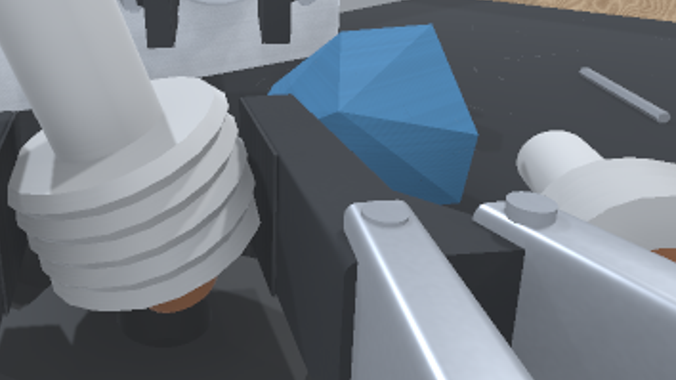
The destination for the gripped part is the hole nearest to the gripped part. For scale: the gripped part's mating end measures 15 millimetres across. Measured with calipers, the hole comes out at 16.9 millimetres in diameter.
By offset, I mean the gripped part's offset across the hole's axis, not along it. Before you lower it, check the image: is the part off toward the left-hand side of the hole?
No

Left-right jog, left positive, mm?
2.9 mm

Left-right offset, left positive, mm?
-2.9 mm

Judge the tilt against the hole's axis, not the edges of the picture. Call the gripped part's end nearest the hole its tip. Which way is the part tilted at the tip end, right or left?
Right

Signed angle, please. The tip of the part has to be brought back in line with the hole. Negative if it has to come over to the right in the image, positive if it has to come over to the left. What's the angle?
19°

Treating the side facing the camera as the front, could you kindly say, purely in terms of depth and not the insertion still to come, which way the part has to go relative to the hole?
Toward the front

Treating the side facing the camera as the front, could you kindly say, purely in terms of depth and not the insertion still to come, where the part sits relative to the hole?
Behind it

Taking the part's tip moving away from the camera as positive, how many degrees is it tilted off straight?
3°
